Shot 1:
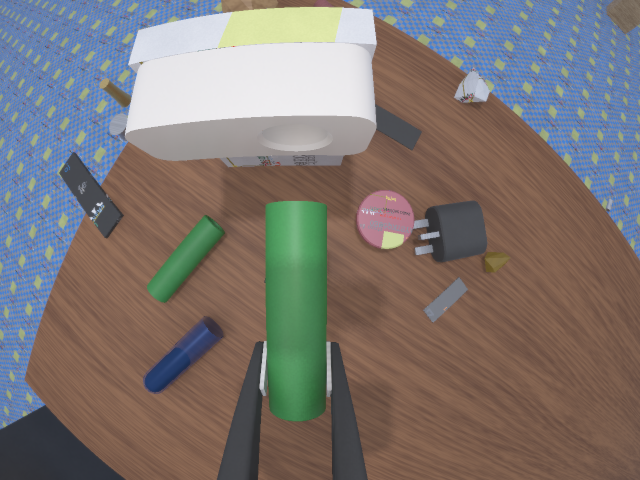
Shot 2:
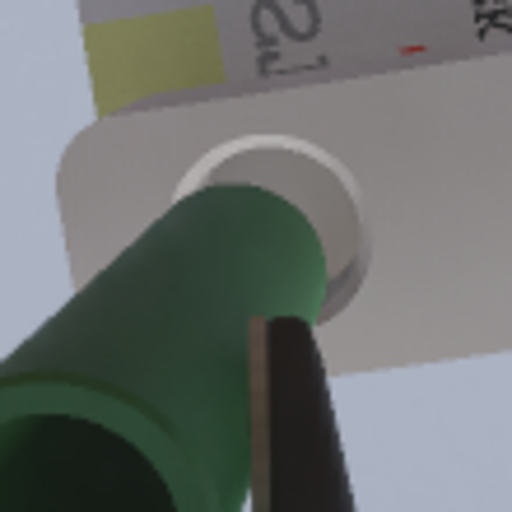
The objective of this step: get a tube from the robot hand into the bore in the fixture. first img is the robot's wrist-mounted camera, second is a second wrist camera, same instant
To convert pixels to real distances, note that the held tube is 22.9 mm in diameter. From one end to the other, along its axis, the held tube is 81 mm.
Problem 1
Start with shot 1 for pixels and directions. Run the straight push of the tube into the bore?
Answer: Yes. It's lined up and straight, so push it straight in.
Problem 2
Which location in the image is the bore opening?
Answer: (294,139)
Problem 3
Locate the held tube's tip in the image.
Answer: (296,205)
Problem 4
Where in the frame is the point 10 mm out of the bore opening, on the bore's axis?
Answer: (294,163)
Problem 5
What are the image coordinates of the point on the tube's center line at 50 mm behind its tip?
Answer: (296,337)
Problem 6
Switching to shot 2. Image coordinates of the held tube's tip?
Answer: (234,273)
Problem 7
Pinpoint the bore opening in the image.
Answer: (269,237)
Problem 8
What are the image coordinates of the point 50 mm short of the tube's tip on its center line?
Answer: (150,395)
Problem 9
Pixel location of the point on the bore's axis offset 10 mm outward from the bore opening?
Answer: (259,252)
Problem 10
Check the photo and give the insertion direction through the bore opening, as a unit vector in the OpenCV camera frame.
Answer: [0.17, 0.04, 0.98]
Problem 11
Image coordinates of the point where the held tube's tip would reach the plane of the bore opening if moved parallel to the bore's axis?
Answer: (262,231)
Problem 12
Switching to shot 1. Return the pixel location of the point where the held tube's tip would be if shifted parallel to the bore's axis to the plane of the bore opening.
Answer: (296,140)
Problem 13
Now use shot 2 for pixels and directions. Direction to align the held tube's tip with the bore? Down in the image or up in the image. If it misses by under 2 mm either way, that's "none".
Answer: none
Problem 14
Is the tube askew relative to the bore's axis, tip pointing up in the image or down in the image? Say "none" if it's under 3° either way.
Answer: none
